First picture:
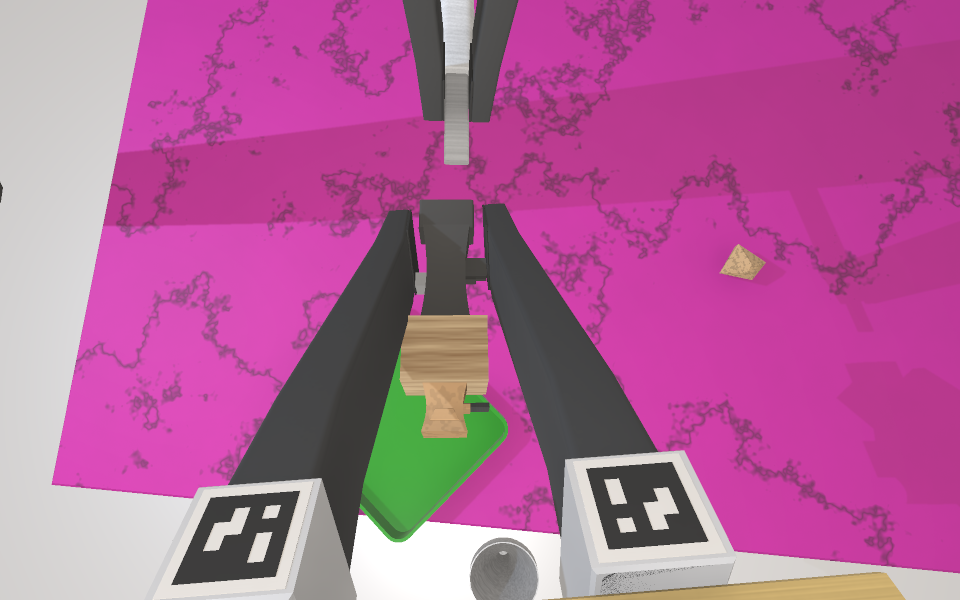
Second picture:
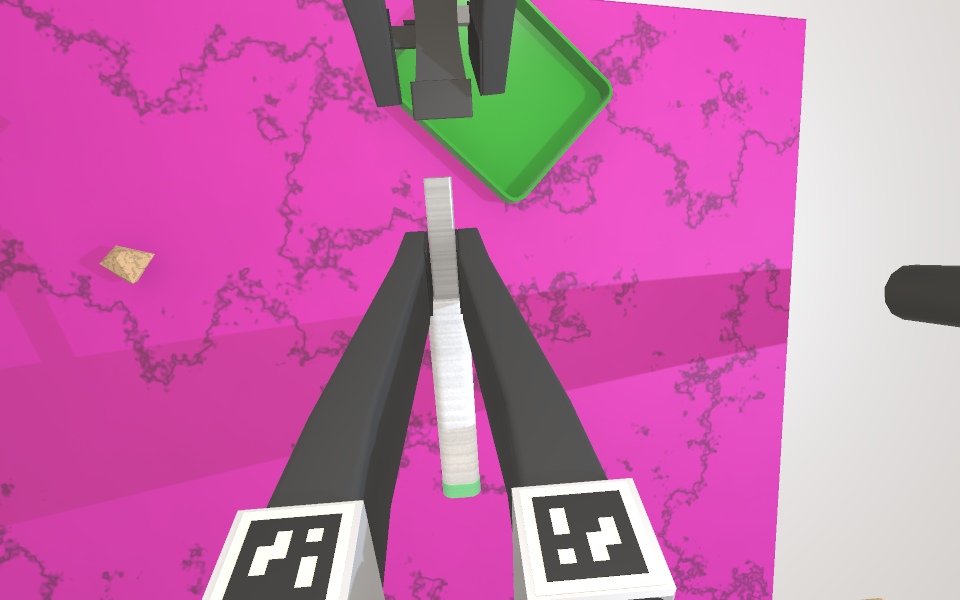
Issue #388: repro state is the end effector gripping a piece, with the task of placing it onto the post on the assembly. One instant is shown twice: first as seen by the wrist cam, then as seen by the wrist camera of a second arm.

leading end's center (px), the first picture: [447, 208]
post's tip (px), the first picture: [456, 162]
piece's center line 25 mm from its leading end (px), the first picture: [446, 275]
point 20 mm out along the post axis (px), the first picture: [456, 212]
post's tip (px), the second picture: [437, 177]
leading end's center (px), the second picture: [443, 118]
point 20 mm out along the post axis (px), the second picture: [432, 109]
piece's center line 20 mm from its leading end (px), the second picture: [437, 46]
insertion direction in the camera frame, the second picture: [0.05, 0.94, 0.33]
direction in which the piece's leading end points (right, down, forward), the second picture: [0.05, 0.94, 0.33]
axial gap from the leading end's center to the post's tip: 17 mm
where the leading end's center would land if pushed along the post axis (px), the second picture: [447, 176]
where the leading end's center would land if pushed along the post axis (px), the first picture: [447, 166]
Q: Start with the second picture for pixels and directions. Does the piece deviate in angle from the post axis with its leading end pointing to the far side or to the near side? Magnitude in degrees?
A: 0°
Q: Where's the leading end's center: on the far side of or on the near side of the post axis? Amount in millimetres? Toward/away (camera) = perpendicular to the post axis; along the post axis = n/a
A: 2 mm to the far side
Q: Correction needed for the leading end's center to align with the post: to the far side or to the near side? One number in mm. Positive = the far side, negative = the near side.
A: -2
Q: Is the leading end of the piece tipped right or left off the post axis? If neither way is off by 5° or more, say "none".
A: none
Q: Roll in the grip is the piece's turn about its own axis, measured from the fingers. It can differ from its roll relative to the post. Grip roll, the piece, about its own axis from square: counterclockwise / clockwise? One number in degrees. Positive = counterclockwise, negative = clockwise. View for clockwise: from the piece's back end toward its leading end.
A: -2
